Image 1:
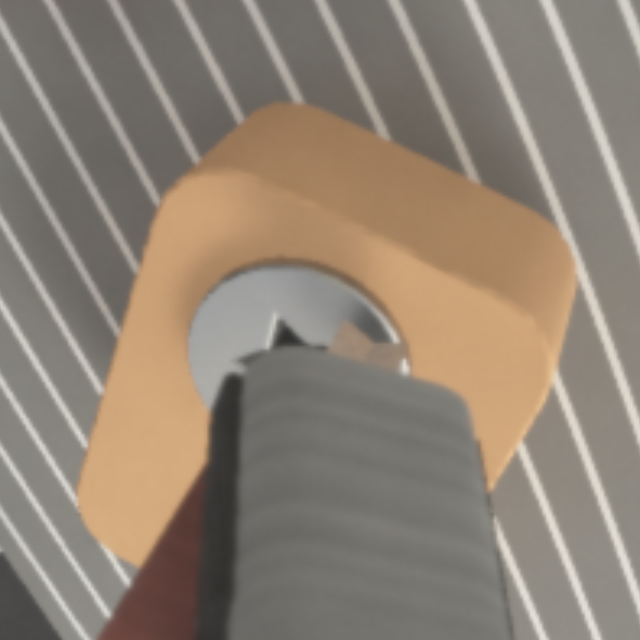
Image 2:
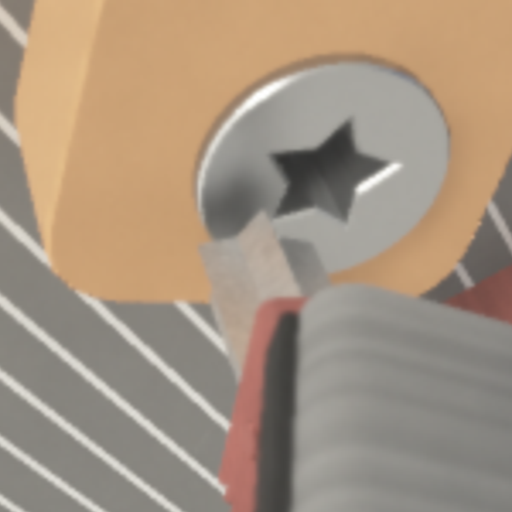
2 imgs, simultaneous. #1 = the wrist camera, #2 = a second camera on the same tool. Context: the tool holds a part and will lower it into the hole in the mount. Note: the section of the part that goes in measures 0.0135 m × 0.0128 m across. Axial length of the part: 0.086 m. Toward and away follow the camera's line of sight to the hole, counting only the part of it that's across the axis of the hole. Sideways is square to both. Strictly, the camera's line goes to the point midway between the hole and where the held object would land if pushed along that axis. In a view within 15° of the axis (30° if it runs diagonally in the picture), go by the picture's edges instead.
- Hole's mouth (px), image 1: [294, 372]
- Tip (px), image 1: [365, 367]
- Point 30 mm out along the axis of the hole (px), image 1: [209, 509]
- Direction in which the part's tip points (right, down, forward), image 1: [0.30, -0.61, 0.74]
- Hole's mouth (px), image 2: [328, 178]
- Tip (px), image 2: [251, 257]
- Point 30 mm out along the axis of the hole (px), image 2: [423, 360]
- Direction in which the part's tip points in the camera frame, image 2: [-0.30, -0.75, 0.59]
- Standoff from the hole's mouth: 4.4 mm
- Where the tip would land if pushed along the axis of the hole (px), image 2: [241, 233]
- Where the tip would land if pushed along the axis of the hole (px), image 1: [374, 350]
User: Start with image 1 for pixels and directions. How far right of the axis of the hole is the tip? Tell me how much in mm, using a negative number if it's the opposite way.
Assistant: 7.4
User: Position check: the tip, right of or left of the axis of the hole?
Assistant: Right
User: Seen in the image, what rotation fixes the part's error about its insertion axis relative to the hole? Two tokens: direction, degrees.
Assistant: clockwise 6
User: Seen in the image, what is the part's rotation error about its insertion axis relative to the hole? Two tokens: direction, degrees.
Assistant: anticlockwise 6
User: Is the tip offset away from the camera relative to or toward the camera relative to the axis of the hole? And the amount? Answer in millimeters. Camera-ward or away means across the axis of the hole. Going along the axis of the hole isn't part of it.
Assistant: Toward, 9.1 mm
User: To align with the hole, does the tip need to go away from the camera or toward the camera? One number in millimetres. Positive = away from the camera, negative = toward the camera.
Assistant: 9.1
